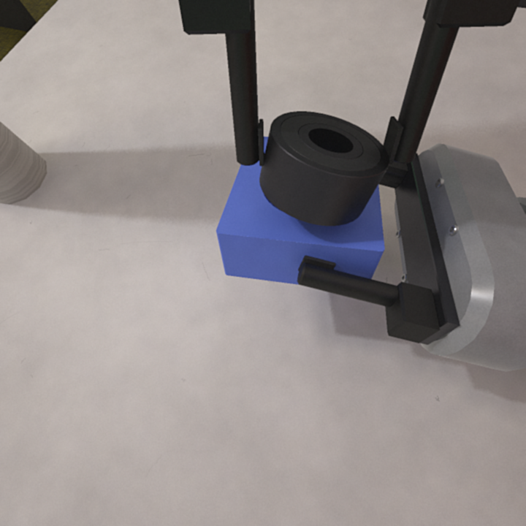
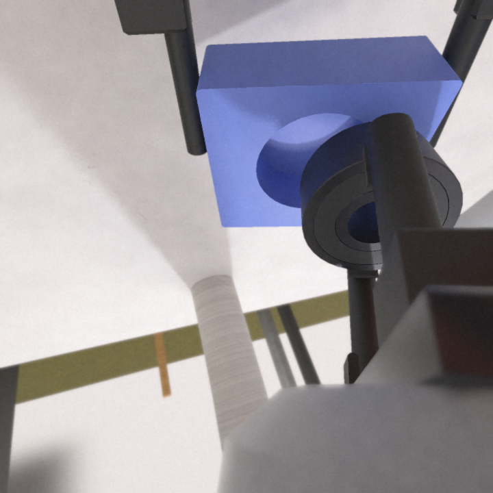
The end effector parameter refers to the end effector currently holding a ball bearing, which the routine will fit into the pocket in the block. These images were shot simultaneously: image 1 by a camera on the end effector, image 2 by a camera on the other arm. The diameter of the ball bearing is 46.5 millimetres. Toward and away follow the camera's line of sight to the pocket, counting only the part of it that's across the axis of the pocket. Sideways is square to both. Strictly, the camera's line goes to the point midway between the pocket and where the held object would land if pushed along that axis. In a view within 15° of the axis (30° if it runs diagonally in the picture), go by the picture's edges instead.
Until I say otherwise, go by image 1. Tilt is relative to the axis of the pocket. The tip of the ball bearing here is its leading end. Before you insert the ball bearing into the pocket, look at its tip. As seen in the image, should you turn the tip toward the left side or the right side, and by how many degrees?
The right side, 12 degrees
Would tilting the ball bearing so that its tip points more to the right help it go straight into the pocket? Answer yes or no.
yes
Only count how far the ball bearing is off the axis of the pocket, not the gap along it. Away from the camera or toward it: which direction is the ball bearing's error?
Toward the camera.
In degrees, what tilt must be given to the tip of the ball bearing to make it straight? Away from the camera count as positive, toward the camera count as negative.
+4°
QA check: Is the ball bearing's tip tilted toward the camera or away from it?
The tip is tilted 4° toward the camera.
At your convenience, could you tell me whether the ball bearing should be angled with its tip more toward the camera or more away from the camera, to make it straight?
Away
